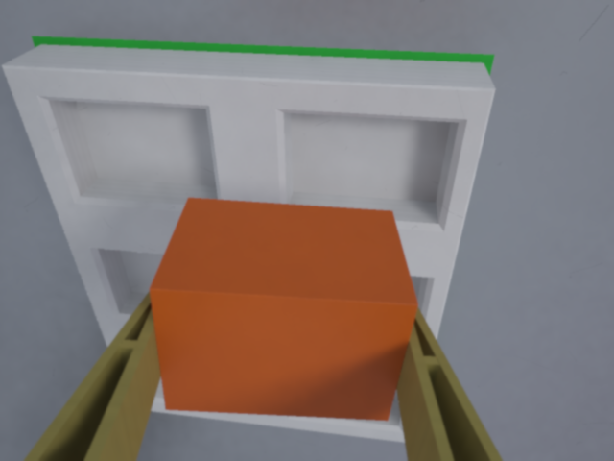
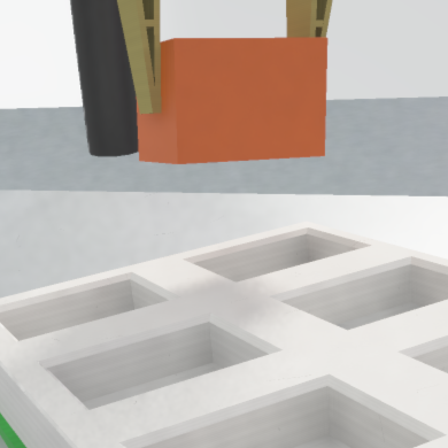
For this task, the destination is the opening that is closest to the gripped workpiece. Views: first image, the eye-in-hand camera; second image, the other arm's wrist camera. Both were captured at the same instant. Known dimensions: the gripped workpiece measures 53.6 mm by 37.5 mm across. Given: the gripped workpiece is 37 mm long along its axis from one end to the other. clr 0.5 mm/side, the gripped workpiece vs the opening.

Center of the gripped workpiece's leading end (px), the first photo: [287, 261]
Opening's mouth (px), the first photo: [365, 174]
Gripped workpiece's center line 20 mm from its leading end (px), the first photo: [284, 309]
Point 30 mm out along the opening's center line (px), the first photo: [360, 227]
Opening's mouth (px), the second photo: [275, 252]
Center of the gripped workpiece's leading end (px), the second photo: [229, 158]
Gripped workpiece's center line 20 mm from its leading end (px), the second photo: [228, 97]
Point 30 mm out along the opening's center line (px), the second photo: [269, 172]
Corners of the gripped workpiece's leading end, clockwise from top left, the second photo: [139, 161], [273, 154], [324, 156], [177, 164]
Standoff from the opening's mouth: 39.2 mm
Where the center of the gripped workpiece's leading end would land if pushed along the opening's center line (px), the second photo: [239, 267]
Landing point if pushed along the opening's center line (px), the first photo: [306, 187]

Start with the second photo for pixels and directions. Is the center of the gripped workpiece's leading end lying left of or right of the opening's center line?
Left

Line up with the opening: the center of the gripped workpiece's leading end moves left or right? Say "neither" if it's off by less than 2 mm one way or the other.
Right

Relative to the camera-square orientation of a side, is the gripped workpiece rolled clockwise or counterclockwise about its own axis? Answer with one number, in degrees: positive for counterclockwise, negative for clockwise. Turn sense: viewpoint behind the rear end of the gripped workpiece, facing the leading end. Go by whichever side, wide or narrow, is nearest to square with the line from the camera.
+25

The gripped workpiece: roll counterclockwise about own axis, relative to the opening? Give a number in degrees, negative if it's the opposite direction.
-4

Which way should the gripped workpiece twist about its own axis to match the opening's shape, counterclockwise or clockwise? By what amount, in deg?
4° counterclockwise

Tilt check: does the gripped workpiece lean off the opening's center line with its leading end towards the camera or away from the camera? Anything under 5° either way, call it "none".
Towards

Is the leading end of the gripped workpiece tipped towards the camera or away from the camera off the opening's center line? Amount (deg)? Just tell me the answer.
7° towards

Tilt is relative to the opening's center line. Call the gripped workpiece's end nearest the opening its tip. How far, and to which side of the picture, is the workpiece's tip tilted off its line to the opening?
5° to the left

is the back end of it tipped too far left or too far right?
right

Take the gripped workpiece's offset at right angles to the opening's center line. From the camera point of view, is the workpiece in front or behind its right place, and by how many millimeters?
In front, 15.9 mm

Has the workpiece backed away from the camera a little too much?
No
